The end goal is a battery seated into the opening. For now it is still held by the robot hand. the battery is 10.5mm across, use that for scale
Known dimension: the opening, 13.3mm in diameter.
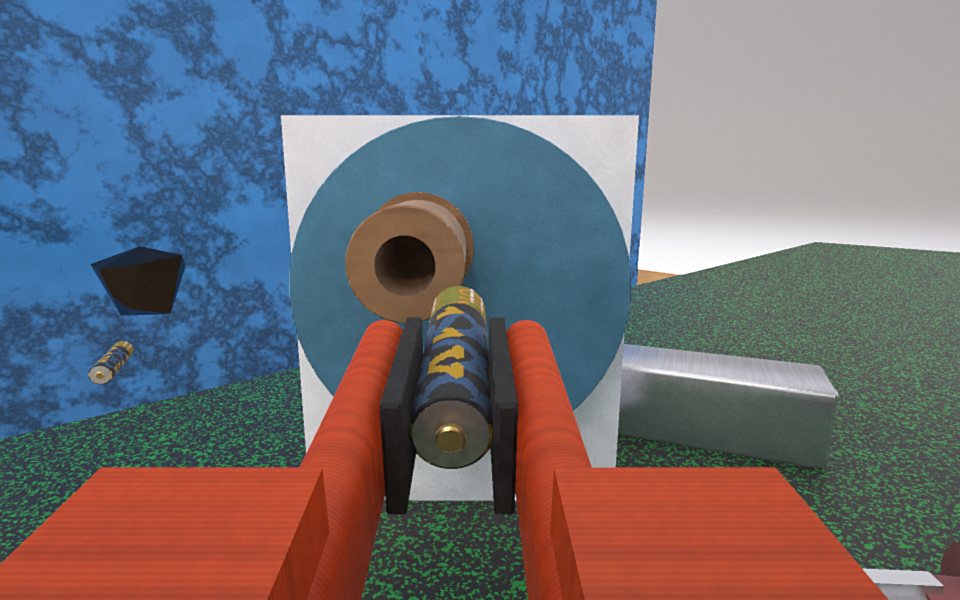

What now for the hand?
Swing the battery's back end 7° up in the image, pivoting on its tip. Move the battery 11.8 mm left and 7.2 mm up in the image. Then guide it straight in.
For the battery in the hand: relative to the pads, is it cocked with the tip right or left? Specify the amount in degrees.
0°
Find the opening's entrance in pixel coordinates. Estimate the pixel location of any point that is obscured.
(404, 266)
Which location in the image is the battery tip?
(458, 310)
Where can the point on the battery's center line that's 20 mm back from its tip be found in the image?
(456, 352)
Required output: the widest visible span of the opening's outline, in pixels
62
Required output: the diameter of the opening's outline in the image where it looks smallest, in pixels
60
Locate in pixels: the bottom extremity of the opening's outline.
(405, 296)
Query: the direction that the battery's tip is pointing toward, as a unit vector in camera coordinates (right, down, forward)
[0.00, -0.33, 0.94]
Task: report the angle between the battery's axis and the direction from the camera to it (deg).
20
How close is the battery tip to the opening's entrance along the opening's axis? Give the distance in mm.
Hard to tell when looking along the axis: about 5 to 17 mm. A side view would help.
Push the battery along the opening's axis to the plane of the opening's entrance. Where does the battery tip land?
(459, 298)
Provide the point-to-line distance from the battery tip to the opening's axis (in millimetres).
13.8
